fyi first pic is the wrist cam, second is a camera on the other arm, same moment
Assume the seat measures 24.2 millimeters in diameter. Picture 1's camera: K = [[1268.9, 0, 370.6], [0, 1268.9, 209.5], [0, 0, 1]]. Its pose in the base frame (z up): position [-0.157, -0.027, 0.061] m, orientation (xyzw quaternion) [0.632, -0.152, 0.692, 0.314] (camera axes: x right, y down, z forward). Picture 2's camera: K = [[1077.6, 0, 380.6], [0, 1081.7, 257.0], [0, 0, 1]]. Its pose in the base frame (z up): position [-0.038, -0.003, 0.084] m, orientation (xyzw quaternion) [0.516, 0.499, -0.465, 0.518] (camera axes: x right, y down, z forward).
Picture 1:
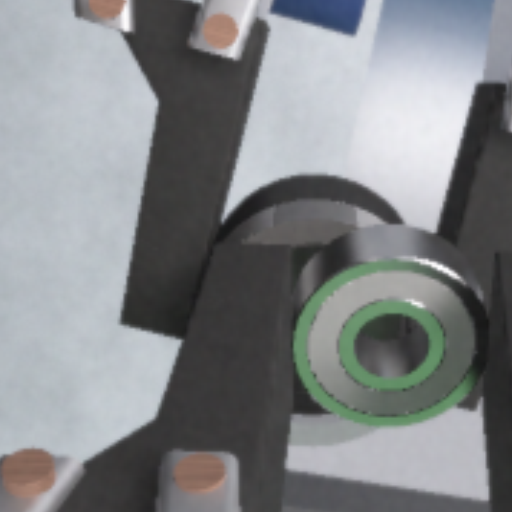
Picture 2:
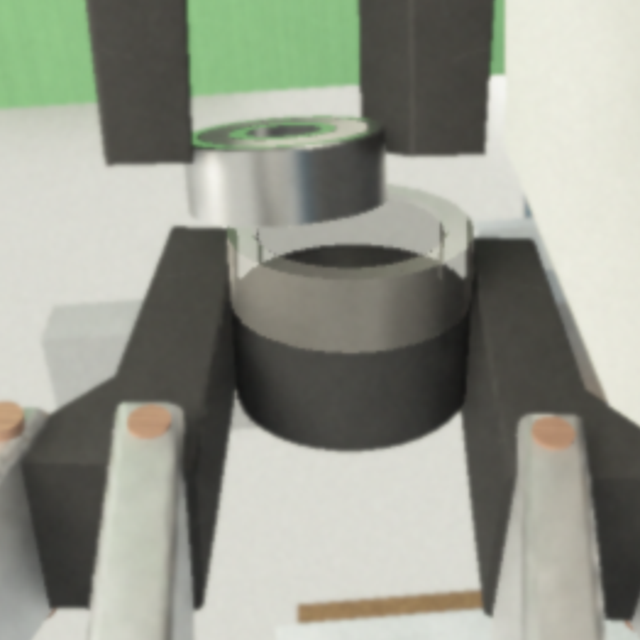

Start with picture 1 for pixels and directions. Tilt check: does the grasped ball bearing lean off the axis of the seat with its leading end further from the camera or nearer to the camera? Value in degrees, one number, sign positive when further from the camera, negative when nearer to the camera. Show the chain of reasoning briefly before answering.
If it were straight, the grasped ball bearing would be seen about 20° from end-on
It's seen about 30° from end-on
Its back end leans 30 - 20 = 10° further from the camera, so its leading end points nearer to the camera
Answer: -10

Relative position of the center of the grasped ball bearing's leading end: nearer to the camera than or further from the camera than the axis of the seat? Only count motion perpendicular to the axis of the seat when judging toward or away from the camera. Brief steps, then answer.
Picture 1: leading end at [387, 309], seat at [314, 335]
Picture 2: leading end at [289, 202], seat at [350, 225]
Let g be the gap along the axis, d the offset away from picture 1's camera, and s the offset to the right in picture 1
s ≈ 9.5 mm
In picture 1 it looks -3.2 mm out along the axis: 0.36 g + 0.93 d - 0.07 s = -3.2
In picture 2 it looks 2.8 mm out along the axis: 0.92 g + 0.37 d - 0.12 s = 2.8
Solving: g = 6.4 mm, d = -5.2 mm
Answer: nearer
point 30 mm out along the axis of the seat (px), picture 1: [314, 437]
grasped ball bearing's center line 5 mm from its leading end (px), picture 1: [389, 330]
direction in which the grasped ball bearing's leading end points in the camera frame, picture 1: [-0.05, -0.43, 0.90]
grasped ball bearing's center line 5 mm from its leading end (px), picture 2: [285, 161]
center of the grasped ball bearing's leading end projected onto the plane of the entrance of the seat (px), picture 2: [290, 252]
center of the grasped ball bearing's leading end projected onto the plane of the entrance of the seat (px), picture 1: [384, 292]
